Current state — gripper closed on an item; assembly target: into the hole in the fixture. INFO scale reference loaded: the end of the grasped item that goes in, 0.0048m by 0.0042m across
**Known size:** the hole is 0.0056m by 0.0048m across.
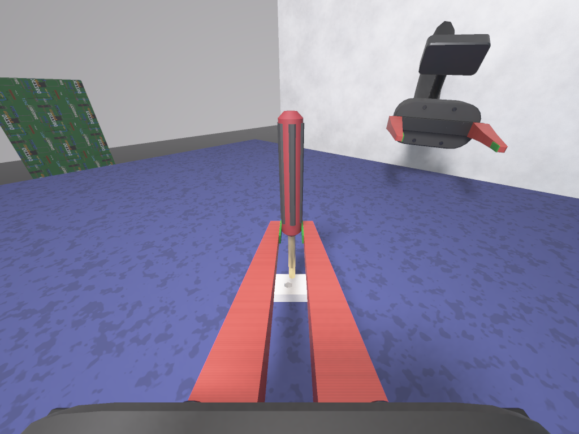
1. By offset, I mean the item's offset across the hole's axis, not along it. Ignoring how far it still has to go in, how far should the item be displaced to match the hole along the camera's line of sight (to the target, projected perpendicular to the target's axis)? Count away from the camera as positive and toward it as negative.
-3.4 mm
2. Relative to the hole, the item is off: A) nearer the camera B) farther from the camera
B
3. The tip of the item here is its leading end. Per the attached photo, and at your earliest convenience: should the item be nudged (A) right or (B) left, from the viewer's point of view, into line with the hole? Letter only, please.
B
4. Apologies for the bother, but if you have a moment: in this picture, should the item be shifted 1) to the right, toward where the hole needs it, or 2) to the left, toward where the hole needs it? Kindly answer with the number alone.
2
